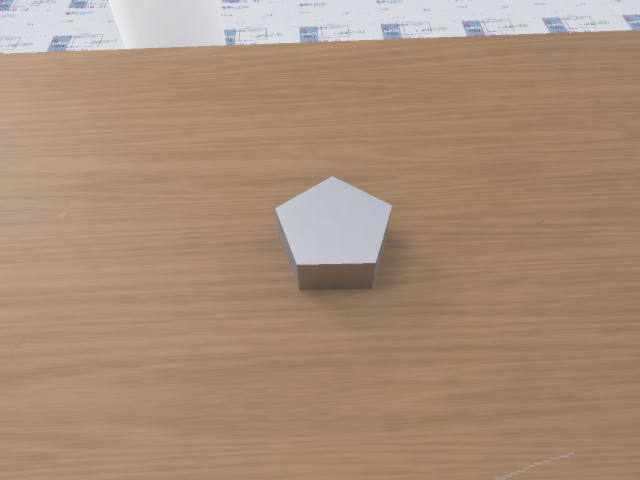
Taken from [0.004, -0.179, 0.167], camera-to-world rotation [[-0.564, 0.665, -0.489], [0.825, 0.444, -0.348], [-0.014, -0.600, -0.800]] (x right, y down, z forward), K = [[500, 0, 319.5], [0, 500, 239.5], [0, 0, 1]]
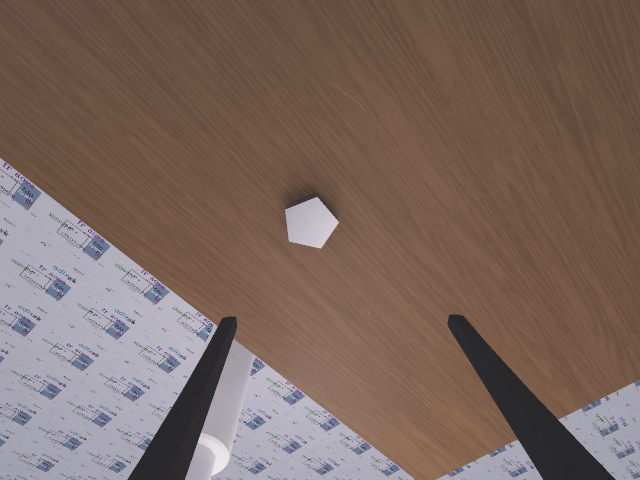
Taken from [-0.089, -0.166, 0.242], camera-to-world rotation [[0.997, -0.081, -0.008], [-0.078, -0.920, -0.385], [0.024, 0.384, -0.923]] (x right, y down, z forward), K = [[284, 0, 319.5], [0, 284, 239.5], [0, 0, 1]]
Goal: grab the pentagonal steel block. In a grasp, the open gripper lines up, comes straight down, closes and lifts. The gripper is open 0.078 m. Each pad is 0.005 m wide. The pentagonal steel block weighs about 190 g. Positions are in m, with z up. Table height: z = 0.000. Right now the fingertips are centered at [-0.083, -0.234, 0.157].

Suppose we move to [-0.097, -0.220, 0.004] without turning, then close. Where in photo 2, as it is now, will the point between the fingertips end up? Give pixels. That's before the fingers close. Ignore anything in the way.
[307, 192]

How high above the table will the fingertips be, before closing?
0.004 m

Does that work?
No
